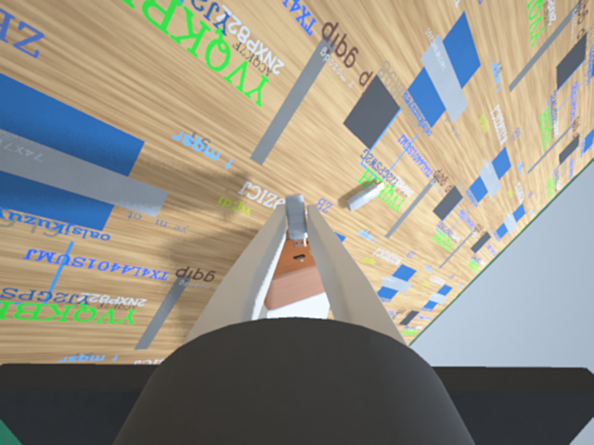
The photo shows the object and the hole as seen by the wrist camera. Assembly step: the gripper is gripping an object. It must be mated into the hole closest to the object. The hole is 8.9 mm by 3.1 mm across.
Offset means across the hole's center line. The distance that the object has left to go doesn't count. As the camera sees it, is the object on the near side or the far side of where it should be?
the near side
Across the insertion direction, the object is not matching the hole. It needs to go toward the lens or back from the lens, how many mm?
Back from the lens, 2.6 mm.
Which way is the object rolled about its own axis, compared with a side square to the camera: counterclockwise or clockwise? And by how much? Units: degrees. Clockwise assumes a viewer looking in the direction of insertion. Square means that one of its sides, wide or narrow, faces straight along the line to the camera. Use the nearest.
Can't tell exactly from this view: somewhere between 17° clockwise and 14° counterclockwise. A closer look or another angle would help.
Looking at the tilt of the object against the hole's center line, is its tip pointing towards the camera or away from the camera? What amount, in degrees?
towards, 12°
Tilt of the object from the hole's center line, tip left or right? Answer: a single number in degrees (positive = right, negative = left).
12
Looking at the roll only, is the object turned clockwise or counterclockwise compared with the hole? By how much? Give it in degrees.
Hard to tell from this view: somewhere between 50° clockwise and 19° clockwise. A closer look or another angle would help.
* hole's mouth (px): x=299, y=256
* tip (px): x=300, y=246
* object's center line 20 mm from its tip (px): x=296, y=218
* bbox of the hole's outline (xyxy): [293, 254, 305, 259]
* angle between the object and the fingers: 94°
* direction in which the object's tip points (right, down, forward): [0.12, 0.93, 0.35]
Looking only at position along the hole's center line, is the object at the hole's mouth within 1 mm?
no
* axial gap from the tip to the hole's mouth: 11.4 mm
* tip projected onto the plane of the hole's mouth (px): x=298, y=259
